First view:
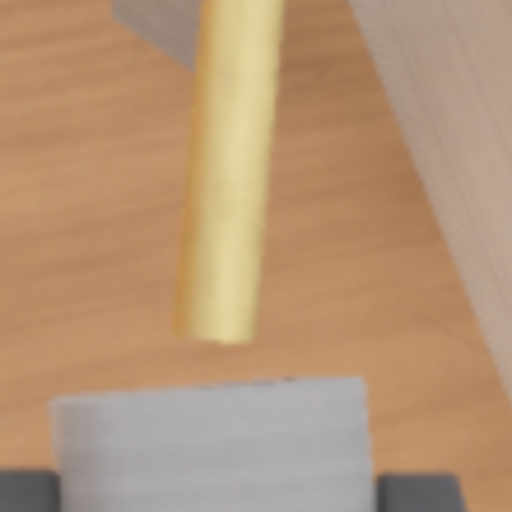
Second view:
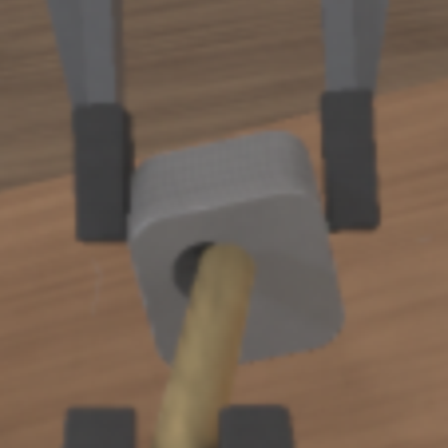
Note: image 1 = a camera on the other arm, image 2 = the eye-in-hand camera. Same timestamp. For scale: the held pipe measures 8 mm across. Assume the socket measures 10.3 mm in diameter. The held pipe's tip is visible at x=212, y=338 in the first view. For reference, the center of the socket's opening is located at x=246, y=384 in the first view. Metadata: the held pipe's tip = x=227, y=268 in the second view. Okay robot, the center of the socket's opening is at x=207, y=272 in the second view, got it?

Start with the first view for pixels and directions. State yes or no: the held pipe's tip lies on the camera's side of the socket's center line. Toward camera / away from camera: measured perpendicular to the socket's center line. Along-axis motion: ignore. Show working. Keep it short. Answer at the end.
The first view: leading end at x=212, y=338, socket at x=246, y=384
The second view: leading end at x=227, y=268, socket at x=207, y=272
Let g be the gap along the axis, d the offset away from the first view's camera, and s the offset to the right in the first view
s ≈ -2.9 mm
In the first view it looks 4.5 mm out along the axis: 1.0 g + 0.02 d = 4.5
In the second view it looks -0.4 mm out along the axis: 0.52 g + 0.85 d - 0.03 s = -0.4
Solving: g = 4.6 mm, d = -3.4 mm
=> Yes
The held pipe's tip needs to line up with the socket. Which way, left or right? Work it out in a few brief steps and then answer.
Leading end at x=212, y=338, socket at x=246, y=384
Gap along the axis ≈ 4.6 mm
Pushed straight in, it lands at x=216, y=387
Its miss has a component of 29.8 px left
Scale that way ≈ 10.36 px/mm
Offset = 29.8 / 10.36 = 2.9 mm
=> Right
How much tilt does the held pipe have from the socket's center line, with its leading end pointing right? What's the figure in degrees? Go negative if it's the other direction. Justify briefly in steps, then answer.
Leading end at x=212, y=338
30 mm back along its center line: x=240, y=30
If it were straight, that would be at x=188, y=32
The difference has a component of 51.7 px right
At about 10.22 px/mm, that's 51.7 / 10.22 = 5.1 mm
Its back end leans asin(5.1 / 30) = 10° that way, so its leading end points left
=> -10
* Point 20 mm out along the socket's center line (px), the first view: x=229, y=180
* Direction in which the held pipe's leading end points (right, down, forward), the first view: [-0.09, 0.99, -0.09]
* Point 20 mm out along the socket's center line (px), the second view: x=213, y=350
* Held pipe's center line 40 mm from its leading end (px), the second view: x=188, y=435
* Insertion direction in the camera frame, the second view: [-0.04, -0.42, 0.91]
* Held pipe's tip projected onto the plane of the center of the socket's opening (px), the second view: x=225, y=251
